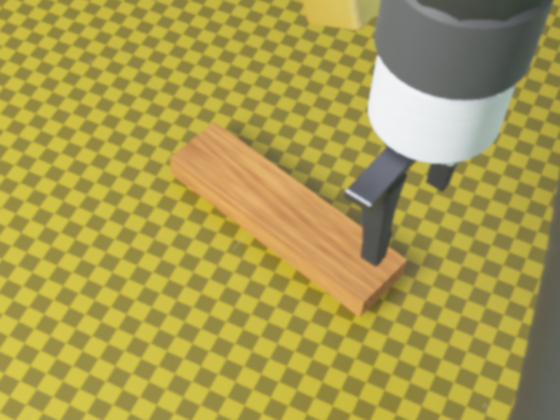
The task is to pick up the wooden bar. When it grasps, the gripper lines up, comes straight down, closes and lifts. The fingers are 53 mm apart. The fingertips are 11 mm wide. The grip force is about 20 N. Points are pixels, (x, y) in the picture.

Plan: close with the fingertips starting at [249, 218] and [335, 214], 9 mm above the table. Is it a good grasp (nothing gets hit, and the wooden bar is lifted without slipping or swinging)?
No
